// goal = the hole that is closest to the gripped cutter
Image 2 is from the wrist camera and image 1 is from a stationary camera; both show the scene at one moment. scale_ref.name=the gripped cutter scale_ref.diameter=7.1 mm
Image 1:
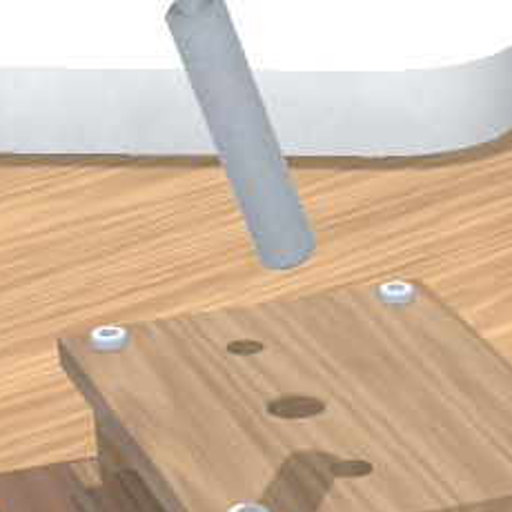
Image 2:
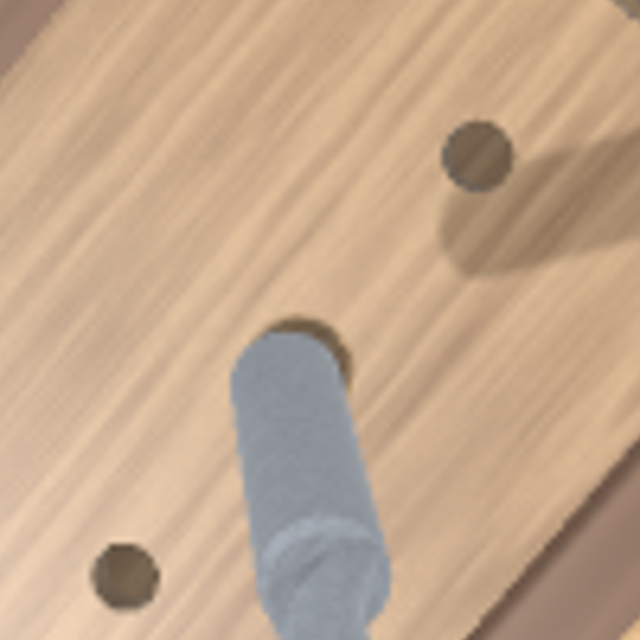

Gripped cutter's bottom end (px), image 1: (290, 256)
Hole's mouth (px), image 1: (296, 405)
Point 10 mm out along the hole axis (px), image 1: (292, 331)
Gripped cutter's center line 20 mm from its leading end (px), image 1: (234, 112)
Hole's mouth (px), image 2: (298, 369)
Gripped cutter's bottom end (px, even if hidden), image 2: (284, 381)
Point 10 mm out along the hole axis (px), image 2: (269, 390)
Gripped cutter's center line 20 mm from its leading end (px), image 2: (306, 489)
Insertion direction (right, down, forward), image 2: [0.17, -0.06, 0.98]
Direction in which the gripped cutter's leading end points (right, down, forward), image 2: [-0.10, -0.22, 0.97]
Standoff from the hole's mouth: 21 mm
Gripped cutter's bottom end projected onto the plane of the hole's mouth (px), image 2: (345, 337)
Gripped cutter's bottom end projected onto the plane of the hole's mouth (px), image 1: (298, 418)

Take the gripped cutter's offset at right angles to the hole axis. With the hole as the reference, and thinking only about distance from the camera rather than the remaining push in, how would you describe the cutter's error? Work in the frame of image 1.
Closer to the camera than the target

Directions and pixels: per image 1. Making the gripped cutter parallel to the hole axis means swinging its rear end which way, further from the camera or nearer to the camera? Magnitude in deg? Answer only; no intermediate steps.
8° further

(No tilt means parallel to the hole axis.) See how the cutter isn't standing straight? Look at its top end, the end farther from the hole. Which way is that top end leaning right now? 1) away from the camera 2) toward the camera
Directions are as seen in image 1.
2

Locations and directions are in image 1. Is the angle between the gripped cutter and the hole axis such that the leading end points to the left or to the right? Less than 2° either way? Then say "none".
Right

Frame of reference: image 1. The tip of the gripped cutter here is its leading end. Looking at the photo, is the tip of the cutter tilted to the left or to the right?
To the right.

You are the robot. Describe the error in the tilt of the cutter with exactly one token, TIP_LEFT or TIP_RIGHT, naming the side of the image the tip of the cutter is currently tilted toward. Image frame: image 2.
TIP_LEFT
